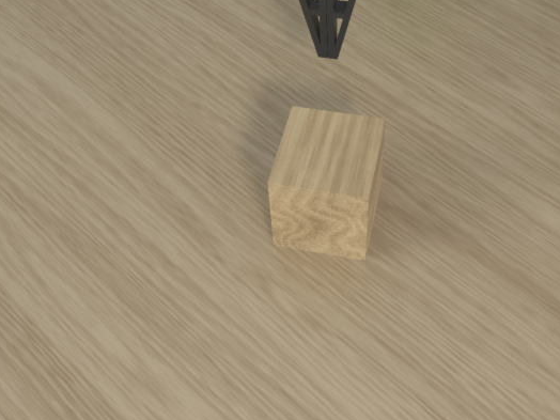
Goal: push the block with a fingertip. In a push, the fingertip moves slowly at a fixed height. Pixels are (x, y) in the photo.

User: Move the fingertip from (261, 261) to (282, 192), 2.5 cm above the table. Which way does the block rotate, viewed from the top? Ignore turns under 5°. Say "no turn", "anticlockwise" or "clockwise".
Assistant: clockwise
